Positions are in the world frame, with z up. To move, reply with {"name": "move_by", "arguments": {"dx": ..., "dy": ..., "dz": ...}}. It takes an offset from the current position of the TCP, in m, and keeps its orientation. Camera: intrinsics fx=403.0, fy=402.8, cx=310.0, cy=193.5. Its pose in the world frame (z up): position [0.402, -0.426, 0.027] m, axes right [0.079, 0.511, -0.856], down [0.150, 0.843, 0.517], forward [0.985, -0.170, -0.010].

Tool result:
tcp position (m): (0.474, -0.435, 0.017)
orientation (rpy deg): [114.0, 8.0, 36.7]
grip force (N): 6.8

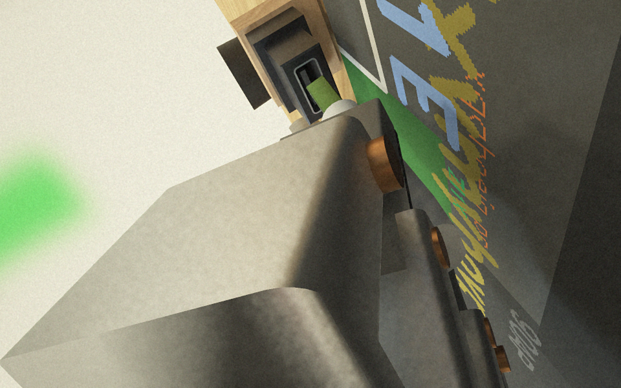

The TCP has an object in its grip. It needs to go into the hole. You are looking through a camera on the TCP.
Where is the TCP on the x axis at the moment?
0.474 m
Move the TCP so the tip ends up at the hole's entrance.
{"name": "move_by", "arguments": {"dx": 0.005, "dy": -0.006, "dz": 0.000}}
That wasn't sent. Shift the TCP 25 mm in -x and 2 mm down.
{"name": "move_by", "arguments": {"dx": -0.025, "dy": 0.000, "dz": -0.002}}
